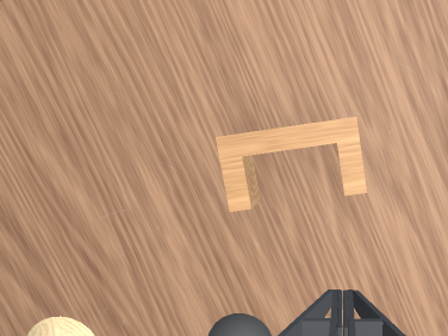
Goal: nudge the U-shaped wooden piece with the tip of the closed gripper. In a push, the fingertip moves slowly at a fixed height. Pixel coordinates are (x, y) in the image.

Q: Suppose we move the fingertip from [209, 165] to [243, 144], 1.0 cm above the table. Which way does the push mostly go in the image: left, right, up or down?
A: right

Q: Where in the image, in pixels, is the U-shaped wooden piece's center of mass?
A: [293, 153]

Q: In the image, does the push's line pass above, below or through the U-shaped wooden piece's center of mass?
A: Above it

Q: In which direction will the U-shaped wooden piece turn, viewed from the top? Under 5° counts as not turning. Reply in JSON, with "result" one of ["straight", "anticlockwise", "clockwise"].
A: {"result": "clockwise"}
